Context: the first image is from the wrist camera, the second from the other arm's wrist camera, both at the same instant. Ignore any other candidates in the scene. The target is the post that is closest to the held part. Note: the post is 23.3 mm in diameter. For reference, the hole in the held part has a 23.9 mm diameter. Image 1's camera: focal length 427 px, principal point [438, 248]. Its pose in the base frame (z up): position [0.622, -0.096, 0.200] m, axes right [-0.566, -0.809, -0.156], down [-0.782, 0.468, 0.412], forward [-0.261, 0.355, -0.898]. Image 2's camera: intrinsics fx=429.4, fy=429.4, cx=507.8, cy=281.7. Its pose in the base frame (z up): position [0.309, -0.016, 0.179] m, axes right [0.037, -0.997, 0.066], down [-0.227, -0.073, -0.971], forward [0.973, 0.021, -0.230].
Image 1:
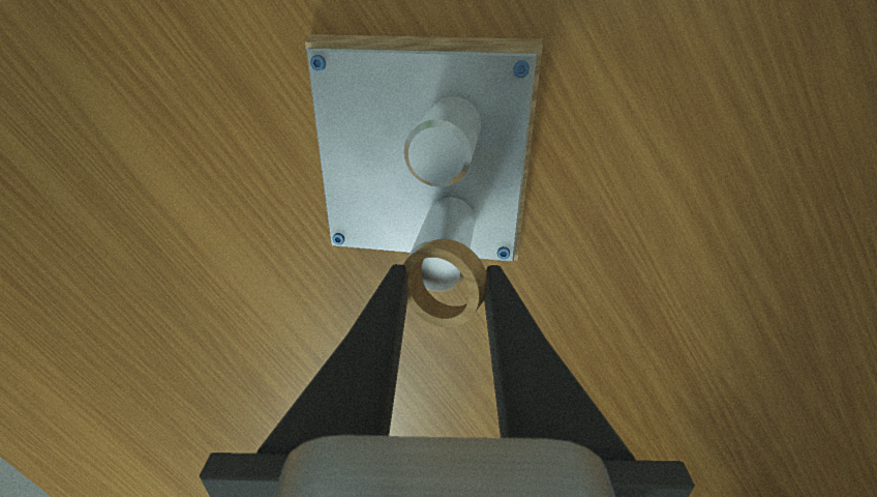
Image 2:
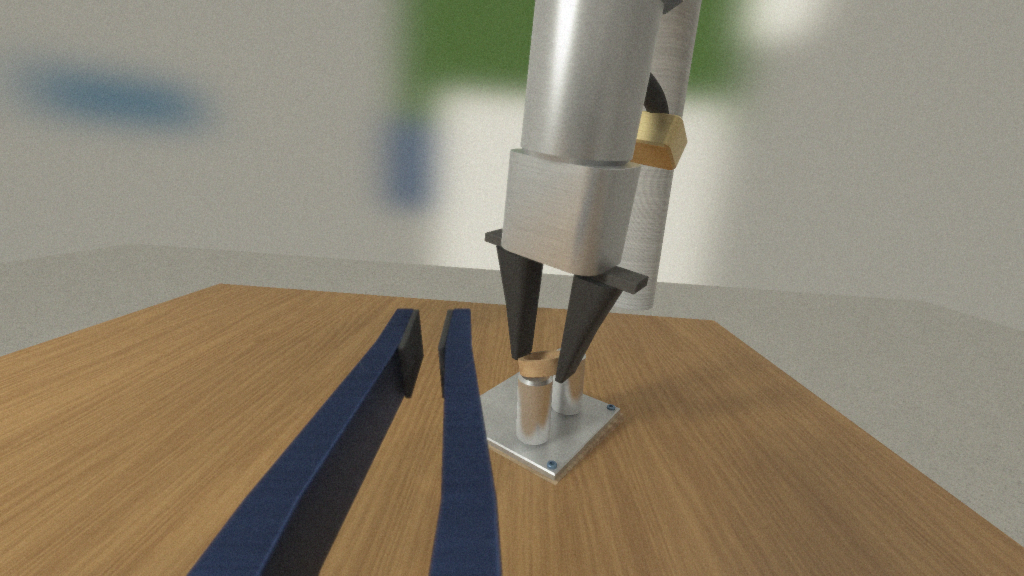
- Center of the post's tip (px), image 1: [435, 269]
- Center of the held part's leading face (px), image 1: [449, 277]
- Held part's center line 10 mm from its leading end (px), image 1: [438, 288]
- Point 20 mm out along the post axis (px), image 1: [426, 299]
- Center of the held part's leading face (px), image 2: [543, 371]
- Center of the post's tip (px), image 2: [535, 374]
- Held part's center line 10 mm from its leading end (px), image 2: [541, 355]
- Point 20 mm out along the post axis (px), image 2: [536, 347]
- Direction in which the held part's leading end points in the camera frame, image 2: [0.13, 0.99, 0.03]
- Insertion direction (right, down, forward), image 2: [-0.02, 0.96, 0.29]
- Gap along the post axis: 5 mm
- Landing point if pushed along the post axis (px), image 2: [543, 377]
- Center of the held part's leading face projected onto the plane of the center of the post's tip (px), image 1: [451, 271]
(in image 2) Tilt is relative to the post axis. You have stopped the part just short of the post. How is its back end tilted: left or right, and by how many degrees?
Left, 10°
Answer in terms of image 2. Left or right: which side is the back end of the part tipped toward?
Left
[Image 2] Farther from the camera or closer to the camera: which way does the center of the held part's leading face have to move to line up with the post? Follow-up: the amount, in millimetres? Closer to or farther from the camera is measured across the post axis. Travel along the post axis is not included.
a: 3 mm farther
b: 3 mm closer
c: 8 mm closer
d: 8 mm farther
a
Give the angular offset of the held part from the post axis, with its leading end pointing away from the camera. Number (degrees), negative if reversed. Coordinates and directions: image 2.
-14
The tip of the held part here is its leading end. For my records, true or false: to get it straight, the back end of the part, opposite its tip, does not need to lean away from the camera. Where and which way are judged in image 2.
True
